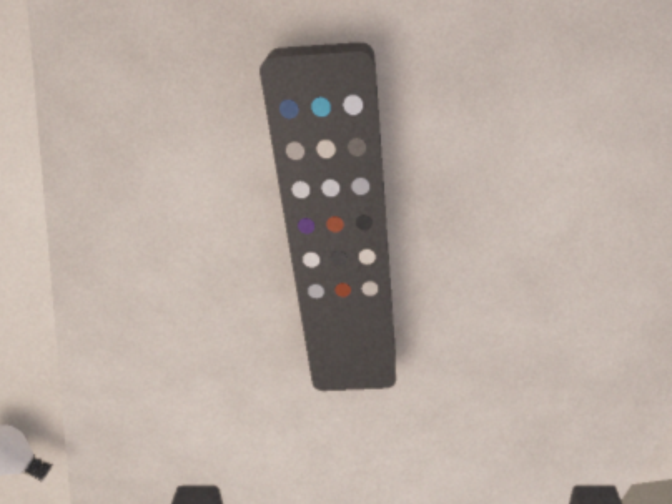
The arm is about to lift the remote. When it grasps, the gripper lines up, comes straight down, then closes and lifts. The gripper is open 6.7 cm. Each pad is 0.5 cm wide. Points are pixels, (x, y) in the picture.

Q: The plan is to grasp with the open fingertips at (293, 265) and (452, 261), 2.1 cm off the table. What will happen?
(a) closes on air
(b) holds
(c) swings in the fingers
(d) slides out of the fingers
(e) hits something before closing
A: a
